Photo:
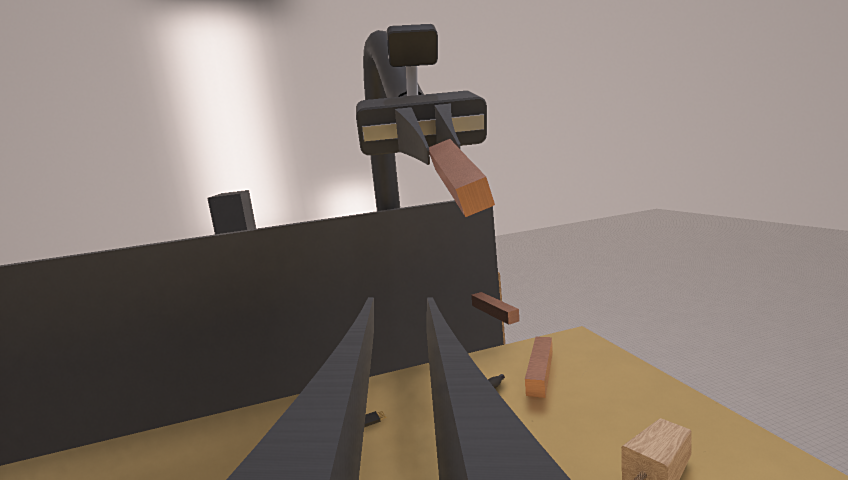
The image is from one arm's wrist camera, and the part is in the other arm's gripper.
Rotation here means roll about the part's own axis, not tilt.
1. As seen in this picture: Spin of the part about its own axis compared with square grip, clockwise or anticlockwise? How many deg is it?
Anticlockwise, 16°

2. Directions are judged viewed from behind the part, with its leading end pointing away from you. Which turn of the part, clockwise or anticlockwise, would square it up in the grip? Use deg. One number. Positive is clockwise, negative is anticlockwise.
-16

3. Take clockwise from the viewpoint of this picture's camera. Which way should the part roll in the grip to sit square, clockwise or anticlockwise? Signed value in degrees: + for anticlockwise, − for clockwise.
-16

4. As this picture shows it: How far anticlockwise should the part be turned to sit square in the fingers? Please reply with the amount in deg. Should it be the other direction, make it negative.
-16
